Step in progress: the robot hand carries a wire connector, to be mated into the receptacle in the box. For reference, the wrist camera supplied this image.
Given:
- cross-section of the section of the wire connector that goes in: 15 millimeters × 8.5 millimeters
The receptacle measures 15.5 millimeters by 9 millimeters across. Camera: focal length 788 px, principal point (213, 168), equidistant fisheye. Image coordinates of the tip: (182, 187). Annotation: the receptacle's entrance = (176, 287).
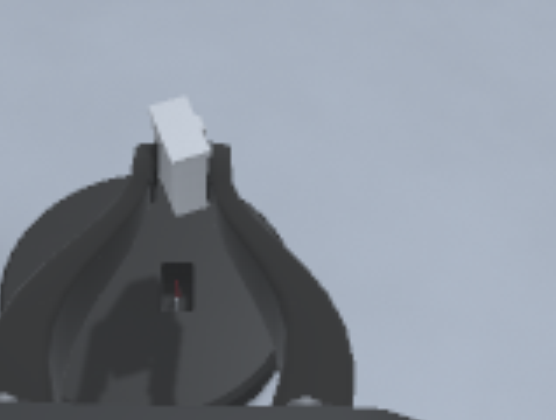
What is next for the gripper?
Swing the wire connector's top 7° farther from the camera, pivoting on its tip. Roll it 21° clockwise, as seen from its top. Move the wire connector 3 mm left and 10 mm closer to the camera. Then push it straight in.
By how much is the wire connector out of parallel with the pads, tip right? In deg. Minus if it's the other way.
0
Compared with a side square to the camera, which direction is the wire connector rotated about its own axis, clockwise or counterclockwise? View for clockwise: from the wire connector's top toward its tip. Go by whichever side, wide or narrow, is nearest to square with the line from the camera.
counterclockwise
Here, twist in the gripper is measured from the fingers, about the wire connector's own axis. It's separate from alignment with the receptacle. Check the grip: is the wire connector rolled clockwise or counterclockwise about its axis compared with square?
counterclockwise
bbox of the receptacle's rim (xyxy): [158, 263, 194, 312]
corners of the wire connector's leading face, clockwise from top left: (156, 168), (188, 159), (209, 206), (175, 217)
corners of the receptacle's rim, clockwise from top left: (161, 263), (194, 263), (193, 312), (158, 311)
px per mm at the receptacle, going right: 3.8
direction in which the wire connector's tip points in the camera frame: [0.00, 0.57, 0.82]
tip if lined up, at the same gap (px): (172, 219)
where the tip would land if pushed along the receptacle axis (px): (185, 256)
